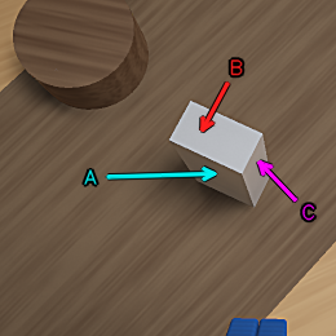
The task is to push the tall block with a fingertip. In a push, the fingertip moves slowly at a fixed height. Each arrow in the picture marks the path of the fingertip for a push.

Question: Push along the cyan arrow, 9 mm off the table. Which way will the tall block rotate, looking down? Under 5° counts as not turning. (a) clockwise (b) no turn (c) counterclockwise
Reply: b
